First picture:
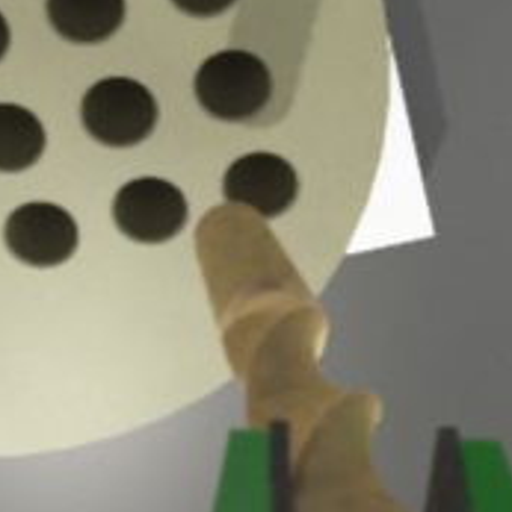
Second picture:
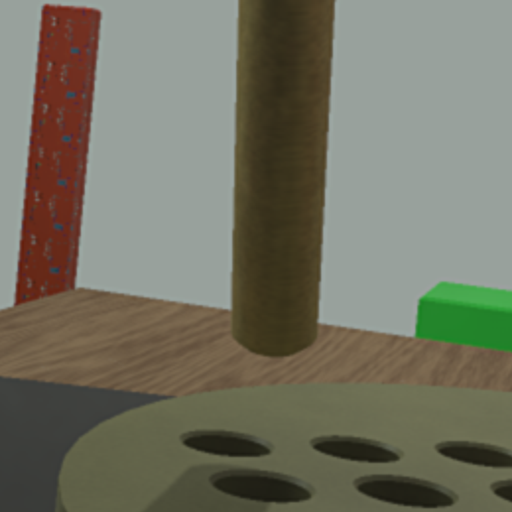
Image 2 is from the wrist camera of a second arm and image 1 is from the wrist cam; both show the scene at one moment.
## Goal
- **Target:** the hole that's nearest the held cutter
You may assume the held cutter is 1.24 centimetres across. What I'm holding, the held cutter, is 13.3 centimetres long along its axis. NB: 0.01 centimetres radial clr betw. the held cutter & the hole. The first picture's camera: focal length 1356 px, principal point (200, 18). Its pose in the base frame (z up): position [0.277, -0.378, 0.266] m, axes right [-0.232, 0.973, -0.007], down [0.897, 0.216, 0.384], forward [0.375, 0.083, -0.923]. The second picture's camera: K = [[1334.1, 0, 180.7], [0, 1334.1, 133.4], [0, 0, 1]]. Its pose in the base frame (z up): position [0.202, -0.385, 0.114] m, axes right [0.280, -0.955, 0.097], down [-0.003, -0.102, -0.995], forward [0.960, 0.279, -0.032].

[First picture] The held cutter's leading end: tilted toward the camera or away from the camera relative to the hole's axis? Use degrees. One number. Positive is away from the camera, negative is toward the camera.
21
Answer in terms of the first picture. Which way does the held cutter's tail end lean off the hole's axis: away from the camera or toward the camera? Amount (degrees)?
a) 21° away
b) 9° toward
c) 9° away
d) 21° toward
d
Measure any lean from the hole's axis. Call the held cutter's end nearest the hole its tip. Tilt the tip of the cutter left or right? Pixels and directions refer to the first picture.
Right
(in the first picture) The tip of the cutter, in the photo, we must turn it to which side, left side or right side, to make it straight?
right
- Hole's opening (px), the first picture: (260, 185)
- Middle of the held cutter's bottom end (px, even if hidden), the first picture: (231, 238)
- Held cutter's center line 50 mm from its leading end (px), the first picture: (265, 313)
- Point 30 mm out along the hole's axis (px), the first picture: (267, 286)
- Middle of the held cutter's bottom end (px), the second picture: (273, 338)
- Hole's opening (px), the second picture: (227, 443)
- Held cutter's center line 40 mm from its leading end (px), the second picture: (283, 74)
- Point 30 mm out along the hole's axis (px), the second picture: (247, 233)
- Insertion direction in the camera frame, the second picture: [-0.10, 0.99, 0.03]
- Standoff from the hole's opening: 15.4 mm
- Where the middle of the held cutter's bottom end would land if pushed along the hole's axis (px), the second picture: (263, 445)
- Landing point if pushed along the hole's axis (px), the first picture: (230, 190)
